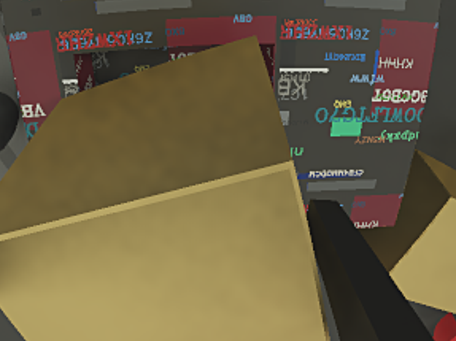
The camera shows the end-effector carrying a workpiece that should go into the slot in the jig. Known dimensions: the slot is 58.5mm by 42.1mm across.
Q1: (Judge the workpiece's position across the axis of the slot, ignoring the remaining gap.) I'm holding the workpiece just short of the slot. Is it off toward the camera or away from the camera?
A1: It's off toward the camera.
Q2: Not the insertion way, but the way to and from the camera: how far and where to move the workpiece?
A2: 1.3 mm farther from the camera
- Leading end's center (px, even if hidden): [179, 129]
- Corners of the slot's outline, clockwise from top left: [73, 54], [274, 43], [268, 165], [92, 174]
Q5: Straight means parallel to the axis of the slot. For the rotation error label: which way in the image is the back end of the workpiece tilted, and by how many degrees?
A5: Left, 6°
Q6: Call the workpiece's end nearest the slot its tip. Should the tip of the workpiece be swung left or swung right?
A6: It should be swung left.
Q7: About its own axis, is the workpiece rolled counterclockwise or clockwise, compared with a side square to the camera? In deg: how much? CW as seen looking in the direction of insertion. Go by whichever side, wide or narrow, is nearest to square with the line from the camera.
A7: 29° counterclockwise
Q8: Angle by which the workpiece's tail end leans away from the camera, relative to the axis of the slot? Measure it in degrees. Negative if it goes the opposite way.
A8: -2
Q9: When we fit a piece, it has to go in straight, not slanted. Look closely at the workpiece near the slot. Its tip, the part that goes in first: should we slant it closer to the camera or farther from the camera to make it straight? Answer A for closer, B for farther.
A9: A
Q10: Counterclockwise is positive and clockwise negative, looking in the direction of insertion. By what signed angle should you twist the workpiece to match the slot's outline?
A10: -17°
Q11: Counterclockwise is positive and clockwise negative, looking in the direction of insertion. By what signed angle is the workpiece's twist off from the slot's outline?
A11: +17°
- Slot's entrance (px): [177, 111]
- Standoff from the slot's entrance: 14.2 mm
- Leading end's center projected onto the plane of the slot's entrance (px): [177, 108]
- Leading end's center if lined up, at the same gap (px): [179, 133]
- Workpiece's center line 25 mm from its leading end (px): [171, 175]
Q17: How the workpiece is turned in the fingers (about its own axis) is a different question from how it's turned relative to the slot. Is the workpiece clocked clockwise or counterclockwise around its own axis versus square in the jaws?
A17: Counterclockwise
